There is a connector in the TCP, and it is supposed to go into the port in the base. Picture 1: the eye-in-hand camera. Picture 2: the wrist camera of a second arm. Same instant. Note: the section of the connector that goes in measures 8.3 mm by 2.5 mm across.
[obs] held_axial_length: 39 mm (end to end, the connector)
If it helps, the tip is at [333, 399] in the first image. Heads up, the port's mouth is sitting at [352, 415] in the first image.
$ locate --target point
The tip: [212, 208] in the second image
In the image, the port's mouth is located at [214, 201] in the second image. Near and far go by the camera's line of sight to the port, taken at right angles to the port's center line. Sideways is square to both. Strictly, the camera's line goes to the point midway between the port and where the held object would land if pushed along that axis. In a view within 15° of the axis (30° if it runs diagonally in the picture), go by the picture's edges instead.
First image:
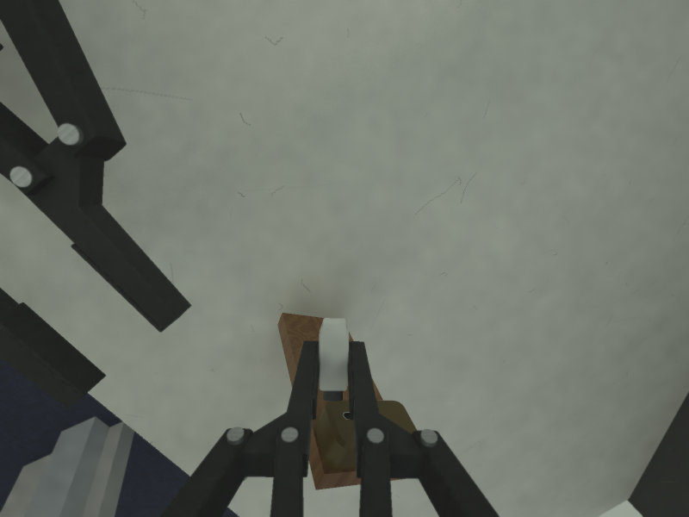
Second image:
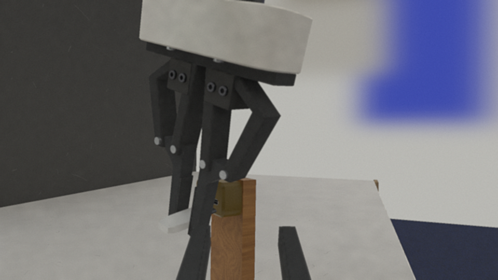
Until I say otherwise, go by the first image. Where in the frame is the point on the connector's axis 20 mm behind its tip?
[333, 361]
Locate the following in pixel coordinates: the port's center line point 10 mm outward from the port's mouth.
[361, 400]
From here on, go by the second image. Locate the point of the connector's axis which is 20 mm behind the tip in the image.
[188, 217]
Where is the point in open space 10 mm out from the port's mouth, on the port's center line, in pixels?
[201, 202]
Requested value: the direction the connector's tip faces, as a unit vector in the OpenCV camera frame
[0.61, -0.11, 0.78]
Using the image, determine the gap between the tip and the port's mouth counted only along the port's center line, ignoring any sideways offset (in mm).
8.5
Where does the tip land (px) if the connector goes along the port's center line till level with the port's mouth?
[223, 207]
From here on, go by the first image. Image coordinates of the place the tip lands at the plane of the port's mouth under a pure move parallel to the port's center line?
[326, 412]
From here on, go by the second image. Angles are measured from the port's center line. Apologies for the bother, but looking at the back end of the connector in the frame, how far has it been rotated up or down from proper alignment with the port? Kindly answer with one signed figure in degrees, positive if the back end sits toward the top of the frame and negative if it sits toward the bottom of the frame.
-10.8°
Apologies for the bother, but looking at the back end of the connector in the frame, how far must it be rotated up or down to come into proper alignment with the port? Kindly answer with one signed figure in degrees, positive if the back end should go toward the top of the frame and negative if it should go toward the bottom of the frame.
+10.8°
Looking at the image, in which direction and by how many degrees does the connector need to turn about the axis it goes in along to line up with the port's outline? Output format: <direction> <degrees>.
counterclockwise 18.9
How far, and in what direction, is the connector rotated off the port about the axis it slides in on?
18.9 degrees clockwise
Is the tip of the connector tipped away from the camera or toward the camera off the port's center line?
away
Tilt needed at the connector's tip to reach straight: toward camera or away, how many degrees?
Toward, 17.3°
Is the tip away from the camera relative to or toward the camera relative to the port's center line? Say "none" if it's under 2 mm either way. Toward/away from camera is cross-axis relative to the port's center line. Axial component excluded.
toward
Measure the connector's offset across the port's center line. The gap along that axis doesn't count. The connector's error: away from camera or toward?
Toward the camera.
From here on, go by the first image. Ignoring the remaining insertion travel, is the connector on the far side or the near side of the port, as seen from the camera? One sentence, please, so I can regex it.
It is on the near side.
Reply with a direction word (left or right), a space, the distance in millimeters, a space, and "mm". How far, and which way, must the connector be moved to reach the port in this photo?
right 10.8 mm
